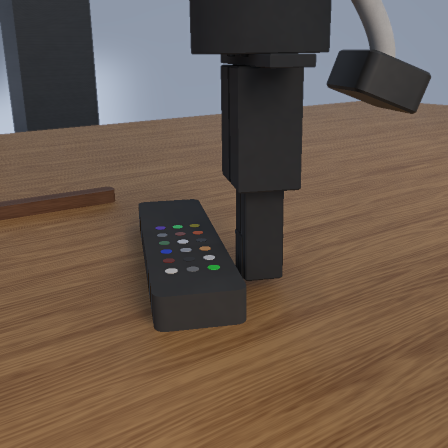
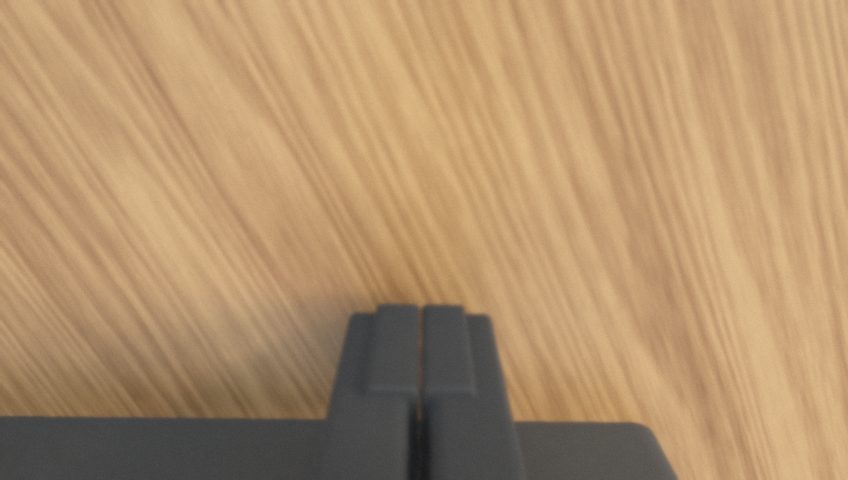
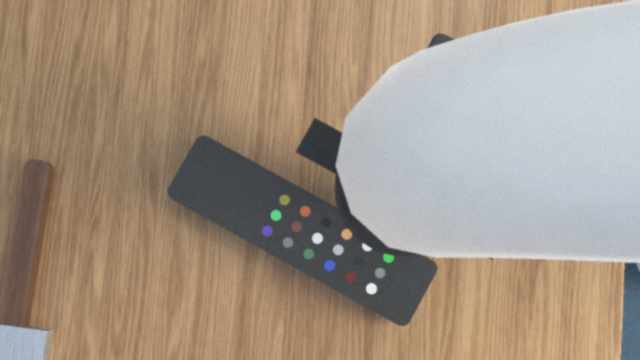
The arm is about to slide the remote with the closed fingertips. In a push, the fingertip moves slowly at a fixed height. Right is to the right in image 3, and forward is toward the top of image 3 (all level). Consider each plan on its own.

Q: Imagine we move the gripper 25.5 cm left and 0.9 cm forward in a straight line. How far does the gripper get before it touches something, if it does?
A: About 1.2 cm

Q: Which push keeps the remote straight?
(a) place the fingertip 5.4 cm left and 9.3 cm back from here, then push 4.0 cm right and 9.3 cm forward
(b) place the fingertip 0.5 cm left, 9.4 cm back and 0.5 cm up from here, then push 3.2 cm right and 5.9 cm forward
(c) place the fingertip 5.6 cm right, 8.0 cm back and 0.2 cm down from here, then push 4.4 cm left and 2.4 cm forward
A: (c)

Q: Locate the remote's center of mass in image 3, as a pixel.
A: (302, 230)

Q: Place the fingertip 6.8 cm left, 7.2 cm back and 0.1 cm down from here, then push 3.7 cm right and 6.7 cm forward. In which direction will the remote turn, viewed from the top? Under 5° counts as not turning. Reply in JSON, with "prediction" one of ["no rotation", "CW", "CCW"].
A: {"prediction": "CCW"}

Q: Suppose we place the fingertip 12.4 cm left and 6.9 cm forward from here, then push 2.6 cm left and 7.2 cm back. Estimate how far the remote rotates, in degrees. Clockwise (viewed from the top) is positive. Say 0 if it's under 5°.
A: -30

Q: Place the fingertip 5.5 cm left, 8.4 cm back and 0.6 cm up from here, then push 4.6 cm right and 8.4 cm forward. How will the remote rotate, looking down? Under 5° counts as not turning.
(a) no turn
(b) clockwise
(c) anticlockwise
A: c

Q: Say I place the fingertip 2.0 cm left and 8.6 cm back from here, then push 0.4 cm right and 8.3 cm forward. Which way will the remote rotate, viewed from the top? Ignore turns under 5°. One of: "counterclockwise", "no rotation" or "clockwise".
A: counterclockwise
